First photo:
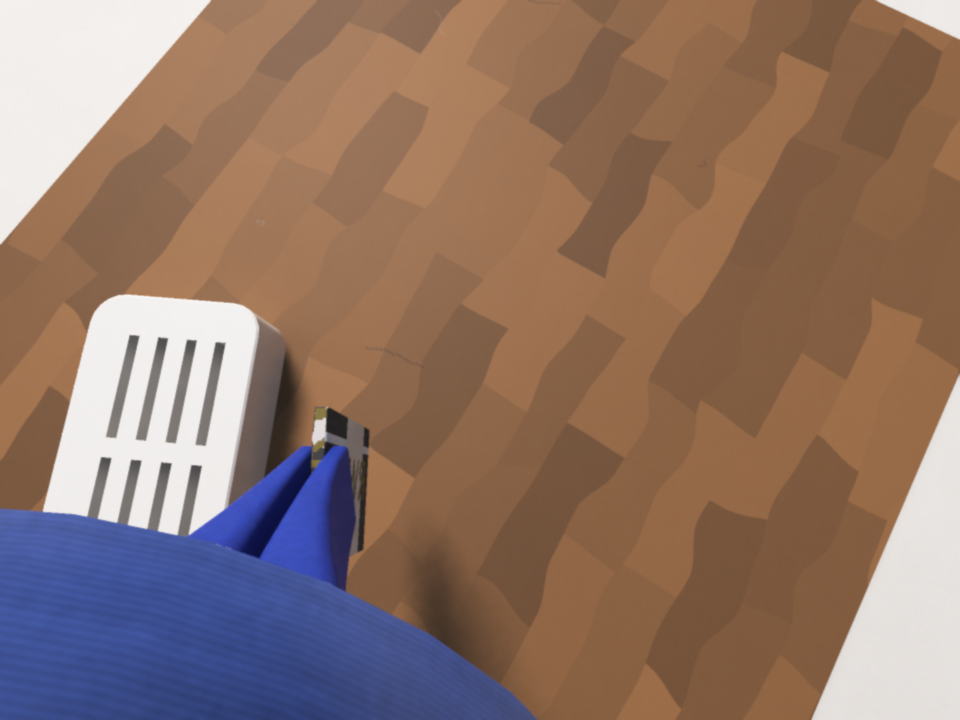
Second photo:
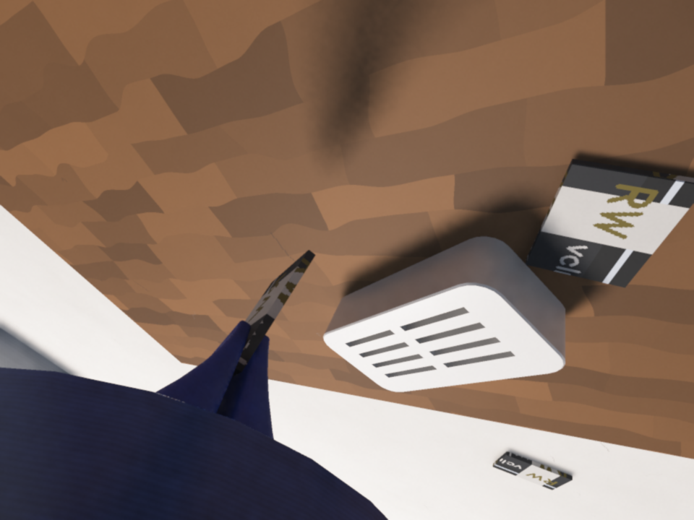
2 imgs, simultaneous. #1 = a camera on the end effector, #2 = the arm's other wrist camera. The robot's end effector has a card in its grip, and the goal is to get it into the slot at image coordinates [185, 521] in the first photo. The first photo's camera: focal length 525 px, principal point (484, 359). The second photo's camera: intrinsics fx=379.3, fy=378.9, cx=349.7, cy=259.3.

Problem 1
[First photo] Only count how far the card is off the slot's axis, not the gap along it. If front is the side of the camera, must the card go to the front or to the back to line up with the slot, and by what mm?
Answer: To the back, 42 mm.
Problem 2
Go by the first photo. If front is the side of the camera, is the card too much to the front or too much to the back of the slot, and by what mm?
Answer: Too much to the front, 42 mm.
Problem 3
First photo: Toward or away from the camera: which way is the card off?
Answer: Toward the camera
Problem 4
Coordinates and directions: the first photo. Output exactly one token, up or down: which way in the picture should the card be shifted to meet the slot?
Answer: down
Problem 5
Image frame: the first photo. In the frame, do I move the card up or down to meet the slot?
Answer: down
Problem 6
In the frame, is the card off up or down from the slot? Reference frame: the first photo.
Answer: up
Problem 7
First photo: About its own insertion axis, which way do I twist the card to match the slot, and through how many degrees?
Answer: Clockwise, through 5 degrees.
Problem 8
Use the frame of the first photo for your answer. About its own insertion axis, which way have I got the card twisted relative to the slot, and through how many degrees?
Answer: Counterclockwise, through 5 degrees.
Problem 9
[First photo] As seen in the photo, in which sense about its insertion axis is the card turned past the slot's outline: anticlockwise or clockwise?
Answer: anticlockwise
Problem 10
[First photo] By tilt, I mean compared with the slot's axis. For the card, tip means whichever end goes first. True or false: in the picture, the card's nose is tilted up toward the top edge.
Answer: False
